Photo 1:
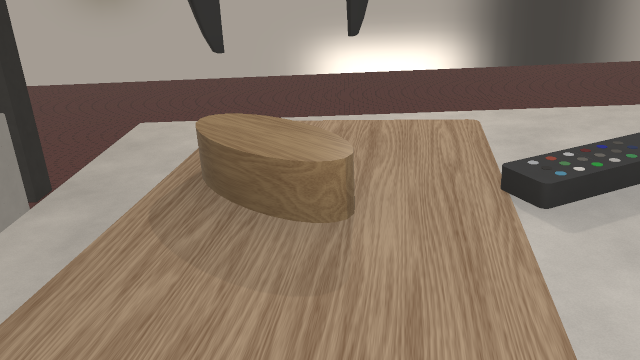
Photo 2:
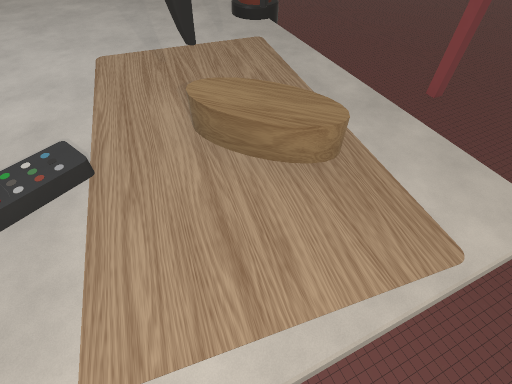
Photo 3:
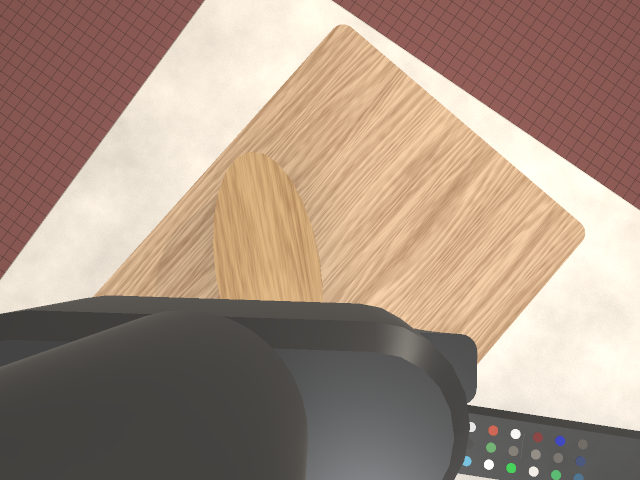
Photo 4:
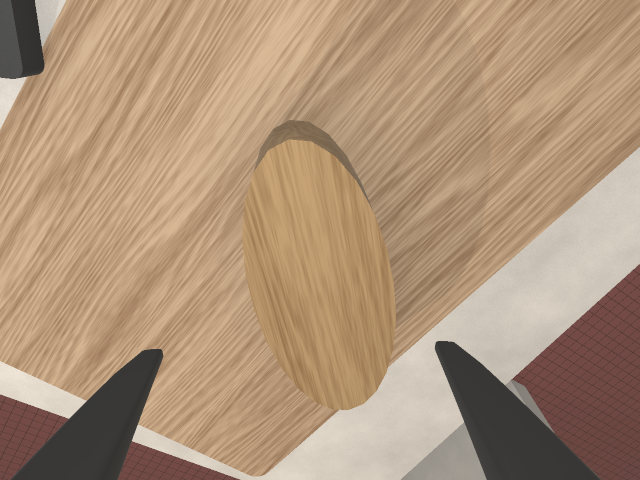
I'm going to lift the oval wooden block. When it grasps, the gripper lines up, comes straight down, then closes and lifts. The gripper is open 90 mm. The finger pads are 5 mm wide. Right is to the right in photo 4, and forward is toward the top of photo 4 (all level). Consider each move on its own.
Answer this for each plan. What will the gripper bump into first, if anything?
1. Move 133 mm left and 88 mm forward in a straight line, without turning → Nothing
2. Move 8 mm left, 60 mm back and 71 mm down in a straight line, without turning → The oval wooden block
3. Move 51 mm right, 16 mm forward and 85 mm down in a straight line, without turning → The oval wooden block
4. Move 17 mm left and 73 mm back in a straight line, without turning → Nothing
